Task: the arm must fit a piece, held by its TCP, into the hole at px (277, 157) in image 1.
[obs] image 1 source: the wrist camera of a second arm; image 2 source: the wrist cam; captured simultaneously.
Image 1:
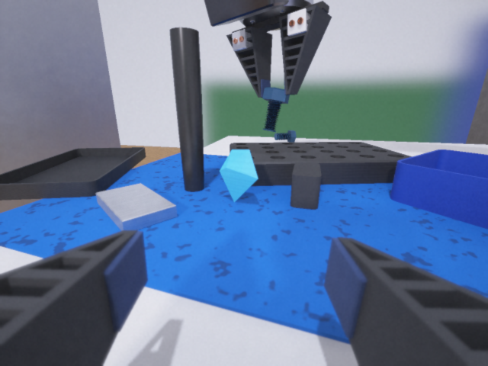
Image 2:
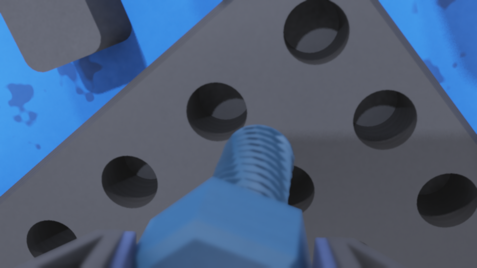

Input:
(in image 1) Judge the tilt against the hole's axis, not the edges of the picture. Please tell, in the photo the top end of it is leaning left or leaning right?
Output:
right
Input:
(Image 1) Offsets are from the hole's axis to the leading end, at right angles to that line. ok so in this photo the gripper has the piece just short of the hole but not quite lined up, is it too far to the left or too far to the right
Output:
too far to the left
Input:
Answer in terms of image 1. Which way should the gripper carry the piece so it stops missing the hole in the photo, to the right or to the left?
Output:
It should carry it to the right.
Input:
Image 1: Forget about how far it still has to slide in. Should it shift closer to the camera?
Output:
Yes
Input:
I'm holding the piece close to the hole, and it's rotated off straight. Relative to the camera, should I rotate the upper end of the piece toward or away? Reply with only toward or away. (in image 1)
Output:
toward
